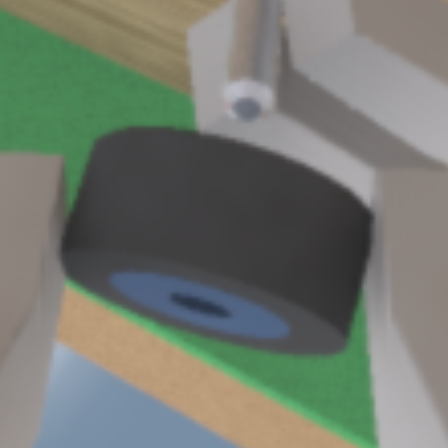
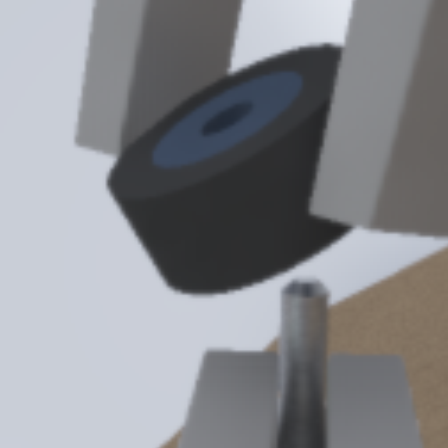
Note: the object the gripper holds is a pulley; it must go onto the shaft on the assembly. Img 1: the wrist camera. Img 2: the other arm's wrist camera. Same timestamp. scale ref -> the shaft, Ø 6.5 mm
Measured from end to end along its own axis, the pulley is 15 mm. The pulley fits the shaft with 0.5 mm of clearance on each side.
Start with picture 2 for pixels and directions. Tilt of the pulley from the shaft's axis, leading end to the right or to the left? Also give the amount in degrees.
Right, 28 degrees

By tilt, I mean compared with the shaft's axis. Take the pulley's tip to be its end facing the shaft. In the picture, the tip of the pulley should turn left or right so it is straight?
left

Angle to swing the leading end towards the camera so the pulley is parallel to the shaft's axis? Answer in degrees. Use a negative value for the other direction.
15

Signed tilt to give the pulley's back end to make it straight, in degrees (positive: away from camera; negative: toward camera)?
+15°

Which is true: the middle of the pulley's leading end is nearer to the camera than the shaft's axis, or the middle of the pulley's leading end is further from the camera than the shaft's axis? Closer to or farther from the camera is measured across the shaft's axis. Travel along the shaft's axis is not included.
Nearer

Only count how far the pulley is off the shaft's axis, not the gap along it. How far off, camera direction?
3 mm too close to the camera.

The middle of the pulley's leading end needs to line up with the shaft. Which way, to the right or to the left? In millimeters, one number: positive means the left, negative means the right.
-3

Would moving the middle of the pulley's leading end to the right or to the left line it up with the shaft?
Right

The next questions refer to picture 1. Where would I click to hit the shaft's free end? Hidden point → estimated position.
x=247, y=108

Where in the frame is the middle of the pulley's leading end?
x=235, y=184

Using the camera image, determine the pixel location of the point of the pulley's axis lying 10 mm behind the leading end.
x=211, y=264

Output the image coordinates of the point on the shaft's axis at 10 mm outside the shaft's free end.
x=239, y=164

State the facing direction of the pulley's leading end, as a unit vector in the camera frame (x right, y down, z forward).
[0.28, -0.90, 0.34]

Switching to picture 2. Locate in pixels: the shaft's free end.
x=305, y=280

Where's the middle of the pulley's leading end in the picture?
x=281, y=216

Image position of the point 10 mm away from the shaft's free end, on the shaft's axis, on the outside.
x=307, y=204

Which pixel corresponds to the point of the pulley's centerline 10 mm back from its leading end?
x=245, y=151

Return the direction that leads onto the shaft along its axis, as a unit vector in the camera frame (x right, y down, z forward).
[-0.02, 0.98, 0.21]

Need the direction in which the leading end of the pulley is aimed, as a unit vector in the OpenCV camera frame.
[0.46, 0.80, 0.39]

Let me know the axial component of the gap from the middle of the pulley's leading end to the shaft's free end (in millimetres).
9 mm

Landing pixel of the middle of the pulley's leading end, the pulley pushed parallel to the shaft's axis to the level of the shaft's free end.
x=280, y=283

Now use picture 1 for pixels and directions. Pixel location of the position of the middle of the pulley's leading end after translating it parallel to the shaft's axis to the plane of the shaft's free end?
x=241, y=135

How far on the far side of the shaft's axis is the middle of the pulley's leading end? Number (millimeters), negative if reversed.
4

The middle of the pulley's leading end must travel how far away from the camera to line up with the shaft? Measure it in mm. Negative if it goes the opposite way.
-4
